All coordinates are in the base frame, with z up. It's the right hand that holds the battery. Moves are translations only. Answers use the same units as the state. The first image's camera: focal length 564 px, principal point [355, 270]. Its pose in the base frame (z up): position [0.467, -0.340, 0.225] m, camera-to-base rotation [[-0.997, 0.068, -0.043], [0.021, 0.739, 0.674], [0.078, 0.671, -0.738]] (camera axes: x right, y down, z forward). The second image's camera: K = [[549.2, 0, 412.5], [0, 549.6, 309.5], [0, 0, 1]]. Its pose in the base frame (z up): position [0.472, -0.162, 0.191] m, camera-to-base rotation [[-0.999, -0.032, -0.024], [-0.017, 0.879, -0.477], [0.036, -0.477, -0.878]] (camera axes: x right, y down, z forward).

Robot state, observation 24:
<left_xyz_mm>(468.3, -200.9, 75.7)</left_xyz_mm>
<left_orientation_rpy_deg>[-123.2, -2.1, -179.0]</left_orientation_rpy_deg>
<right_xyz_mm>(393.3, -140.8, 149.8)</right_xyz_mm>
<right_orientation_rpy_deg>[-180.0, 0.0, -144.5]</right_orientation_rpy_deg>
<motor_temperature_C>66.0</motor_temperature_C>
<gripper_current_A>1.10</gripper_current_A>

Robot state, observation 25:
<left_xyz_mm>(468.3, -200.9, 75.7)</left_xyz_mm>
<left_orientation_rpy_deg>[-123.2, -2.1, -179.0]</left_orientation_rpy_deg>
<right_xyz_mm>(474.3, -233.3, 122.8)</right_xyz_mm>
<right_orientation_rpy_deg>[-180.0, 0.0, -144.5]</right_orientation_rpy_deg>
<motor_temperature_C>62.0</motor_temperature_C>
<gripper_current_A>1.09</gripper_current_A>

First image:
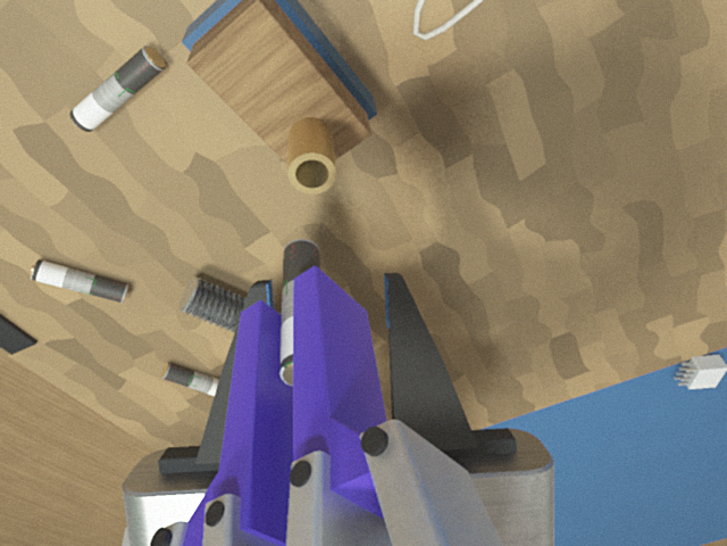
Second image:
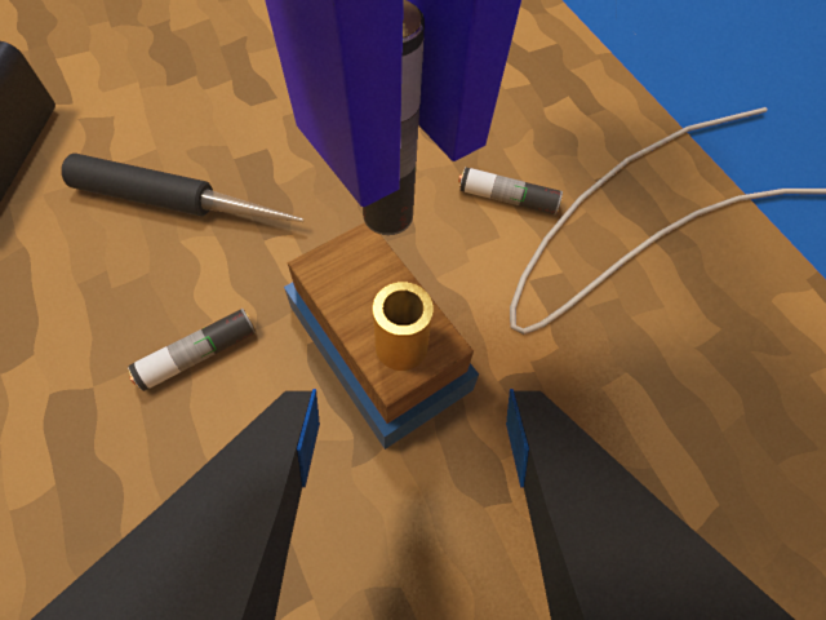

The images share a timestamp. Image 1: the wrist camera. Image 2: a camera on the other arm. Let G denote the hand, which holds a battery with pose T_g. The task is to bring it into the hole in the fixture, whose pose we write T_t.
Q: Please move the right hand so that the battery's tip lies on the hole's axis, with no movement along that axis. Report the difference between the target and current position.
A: (-3.9, -0.4, 0.0)

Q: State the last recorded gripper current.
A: 1.09 A

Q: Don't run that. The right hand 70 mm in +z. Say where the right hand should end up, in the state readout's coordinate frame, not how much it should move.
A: (474.3, -233.3, 192.8)
